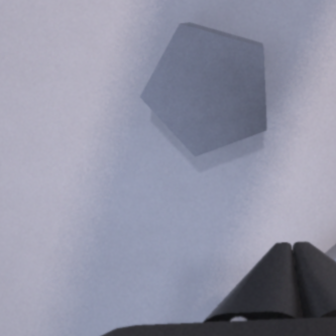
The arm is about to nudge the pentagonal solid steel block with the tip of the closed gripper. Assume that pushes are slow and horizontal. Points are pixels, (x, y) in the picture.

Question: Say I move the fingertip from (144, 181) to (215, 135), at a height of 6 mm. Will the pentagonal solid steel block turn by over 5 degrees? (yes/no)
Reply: yes
